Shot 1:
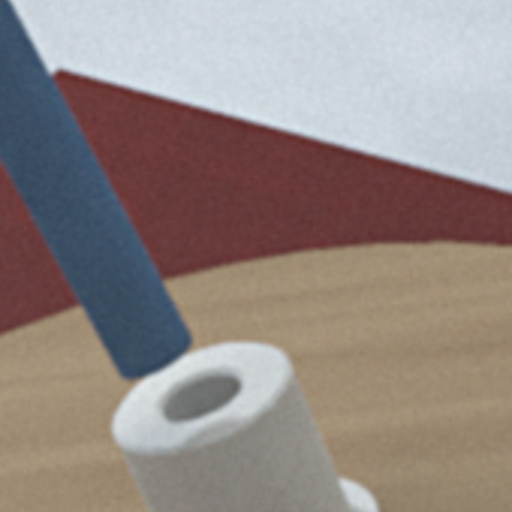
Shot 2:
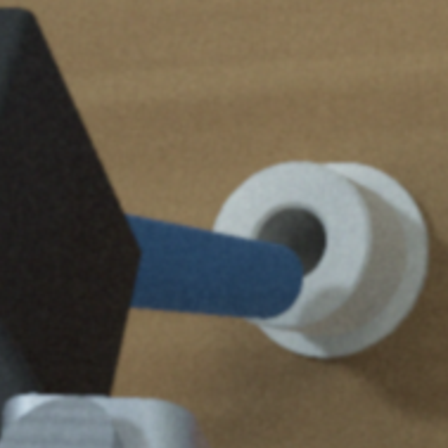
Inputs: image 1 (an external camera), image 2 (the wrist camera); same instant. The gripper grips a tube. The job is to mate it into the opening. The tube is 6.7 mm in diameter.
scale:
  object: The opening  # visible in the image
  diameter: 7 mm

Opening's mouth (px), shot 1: (200, 394)
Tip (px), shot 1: (155, 355)
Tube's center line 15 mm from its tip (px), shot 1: (71, 201)
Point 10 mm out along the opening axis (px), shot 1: (156, 292)
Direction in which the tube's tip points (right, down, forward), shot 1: [0.45, 0.82, 0.35]
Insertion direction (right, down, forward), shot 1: [0.37, 0.84, 0.39]
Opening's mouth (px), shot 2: (289, 243)
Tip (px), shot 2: (268, 281)
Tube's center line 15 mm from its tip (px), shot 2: (196, 271)
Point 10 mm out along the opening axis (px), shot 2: (257, 233)
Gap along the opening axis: 7 mm
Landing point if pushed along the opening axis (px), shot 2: (289, 286)
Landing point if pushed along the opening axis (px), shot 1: (184, 421)
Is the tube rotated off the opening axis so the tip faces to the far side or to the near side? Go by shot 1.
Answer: Near side
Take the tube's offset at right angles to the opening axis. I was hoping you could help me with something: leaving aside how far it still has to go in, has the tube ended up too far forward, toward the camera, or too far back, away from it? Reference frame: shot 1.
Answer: forward
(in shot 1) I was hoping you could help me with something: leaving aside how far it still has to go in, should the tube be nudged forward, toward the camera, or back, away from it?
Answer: back
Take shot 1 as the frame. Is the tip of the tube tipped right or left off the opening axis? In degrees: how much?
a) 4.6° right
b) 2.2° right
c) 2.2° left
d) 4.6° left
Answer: a
